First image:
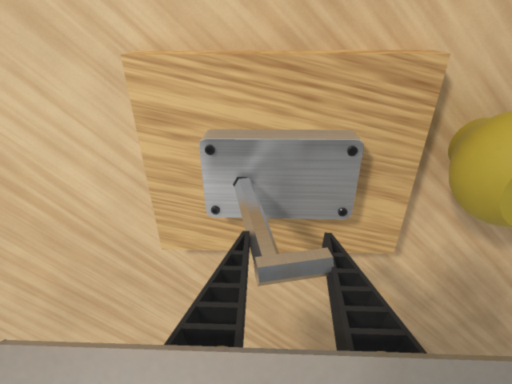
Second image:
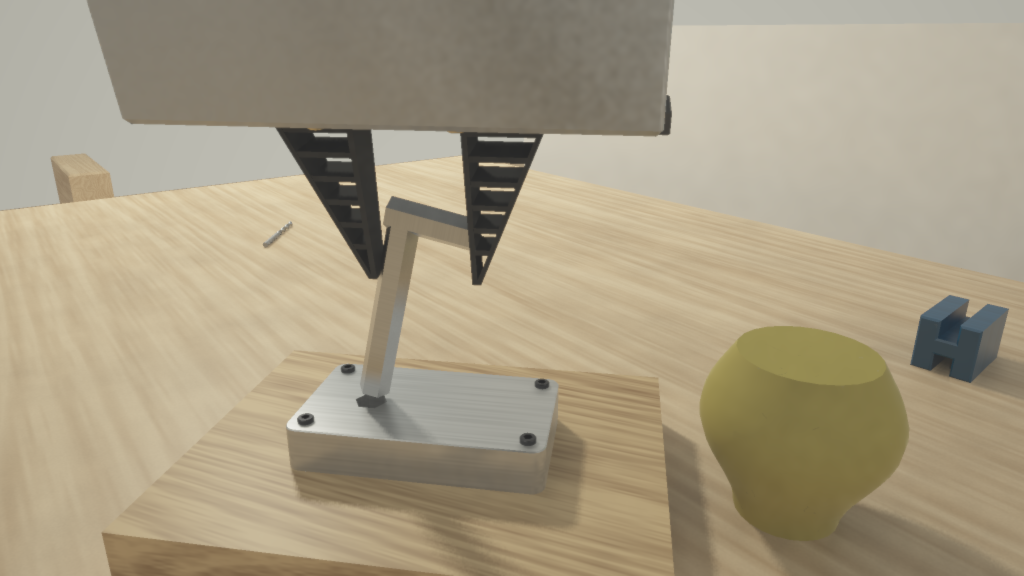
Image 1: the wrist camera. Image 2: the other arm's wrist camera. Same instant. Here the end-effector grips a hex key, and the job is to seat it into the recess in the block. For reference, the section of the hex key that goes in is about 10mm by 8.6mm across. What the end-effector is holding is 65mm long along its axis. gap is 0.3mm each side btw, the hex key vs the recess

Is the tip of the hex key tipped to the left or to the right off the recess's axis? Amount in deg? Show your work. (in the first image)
Tip at x=243, y=185
50 mm back along its center line: x=264, y=250
If it were straight, that would be at x=233, y=250
The difference has a component of 30.7 px to the right
At about 2.74 px/mm, that's 30.7 / 2.74 = 11.2 mm
Its back end leans asin(11.2 / 50) = 13° that way, so its tip points to the left
Answer: left, 13°

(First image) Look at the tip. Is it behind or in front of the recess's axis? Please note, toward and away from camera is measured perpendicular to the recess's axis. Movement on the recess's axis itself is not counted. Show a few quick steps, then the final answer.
The first image: tip at x=243, y=185, recess at x=242, y=184
The second image: tip at x=374, y=390, recess at x=371, y=400
Let g be the gap along the axis, d the offset away from the first image's camera, and s the offset to the right in the first image
s ≈ 0.5 mm
In the first image it looks 0.3 mm out along the axis: 0.48 g + 0.88 d = 0.3
In the second image it looks 3.1 mm out along the axis: 0.88 g - 0.41 d - 0.25 s = 3.1
Solving: g = 3.0 mm, d = -1.3 mm
Answer: in front
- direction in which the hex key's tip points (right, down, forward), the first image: [-0.19, -0.51, 0.84]
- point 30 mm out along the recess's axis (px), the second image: x=365, y=313
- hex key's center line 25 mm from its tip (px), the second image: x=386, y=321
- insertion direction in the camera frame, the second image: [0.00, 0.94, 0.33]
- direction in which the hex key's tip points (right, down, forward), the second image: [-0.22, 0.90, 0.37]
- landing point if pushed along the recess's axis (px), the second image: x=374, y=398
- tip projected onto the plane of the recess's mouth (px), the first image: x=244, y=182

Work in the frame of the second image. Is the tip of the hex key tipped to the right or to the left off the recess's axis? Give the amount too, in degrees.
left, 12°

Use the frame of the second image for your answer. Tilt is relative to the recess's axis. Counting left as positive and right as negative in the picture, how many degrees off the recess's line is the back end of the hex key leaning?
-12°
